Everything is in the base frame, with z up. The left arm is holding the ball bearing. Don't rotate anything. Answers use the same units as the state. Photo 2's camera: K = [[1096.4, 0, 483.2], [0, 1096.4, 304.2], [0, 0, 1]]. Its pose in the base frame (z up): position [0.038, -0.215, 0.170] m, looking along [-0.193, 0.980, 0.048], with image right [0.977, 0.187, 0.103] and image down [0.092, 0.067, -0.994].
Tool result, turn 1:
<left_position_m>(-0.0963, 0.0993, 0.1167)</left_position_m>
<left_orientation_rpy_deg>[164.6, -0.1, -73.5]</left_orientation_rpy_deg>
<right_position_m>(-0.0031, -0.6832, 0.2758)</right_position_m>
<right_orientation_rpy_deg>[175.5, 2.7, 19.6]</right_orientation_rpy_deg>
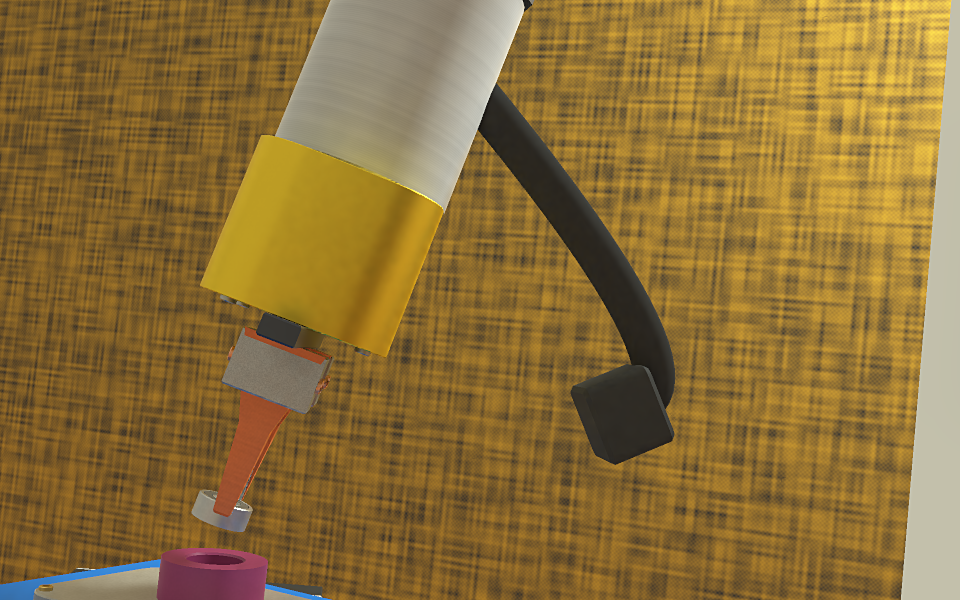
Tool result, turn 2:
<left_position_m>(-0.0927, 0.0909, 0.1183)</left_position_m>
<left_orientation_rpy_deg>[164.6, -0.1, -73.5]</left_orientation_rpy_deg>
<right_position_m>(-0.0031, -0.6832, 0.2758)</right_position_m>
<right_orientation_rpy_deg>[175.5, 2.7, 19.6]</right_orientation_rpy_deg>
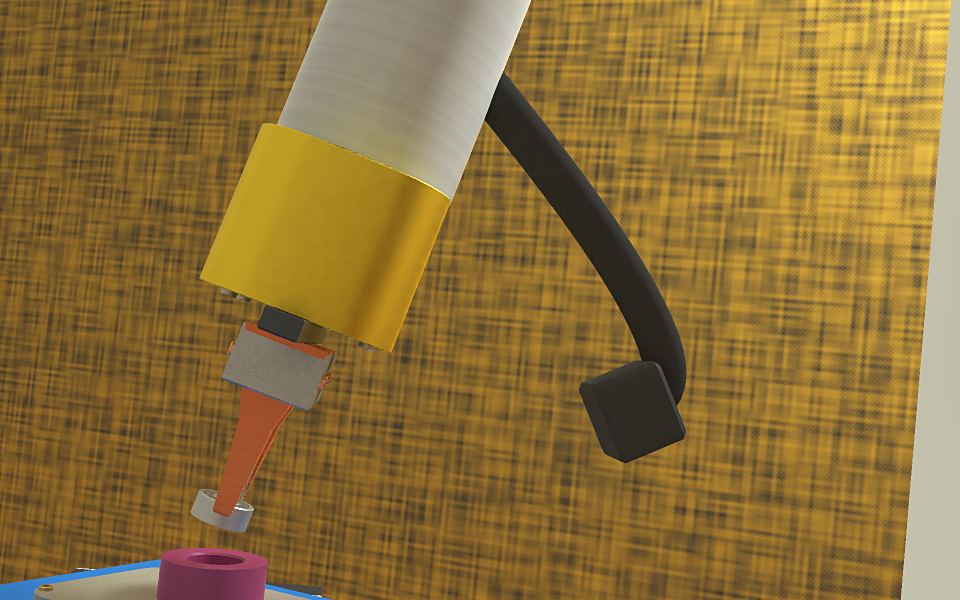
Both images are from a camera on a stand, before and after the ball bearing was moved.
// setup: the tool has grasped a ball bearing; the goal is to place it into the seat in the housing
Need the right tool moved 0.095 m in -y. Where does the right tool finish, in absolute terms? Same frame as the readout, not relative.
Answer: (-0.0031, -0.7782, 0.2758)
